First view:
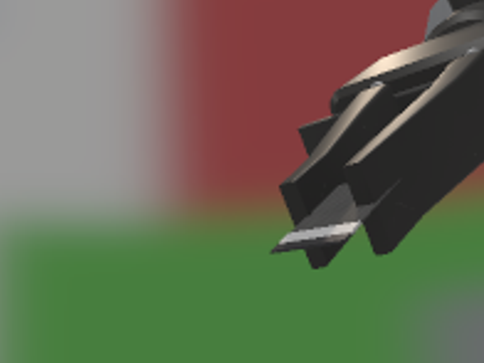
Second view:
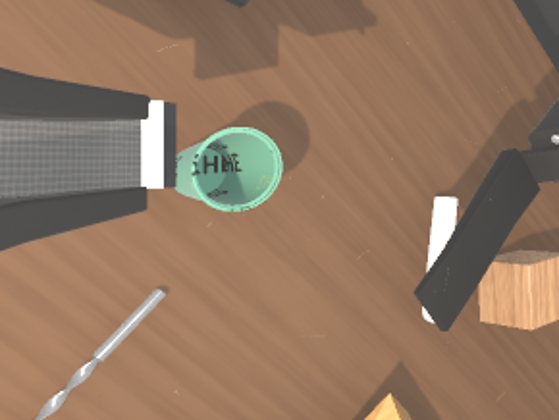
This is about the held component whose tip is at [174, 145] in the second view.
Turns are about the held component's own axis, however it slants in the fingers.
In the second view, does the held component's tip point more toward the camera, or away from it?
Away
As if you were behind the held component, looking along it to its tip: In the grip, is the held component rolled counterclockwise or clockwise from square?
Counterclockwise
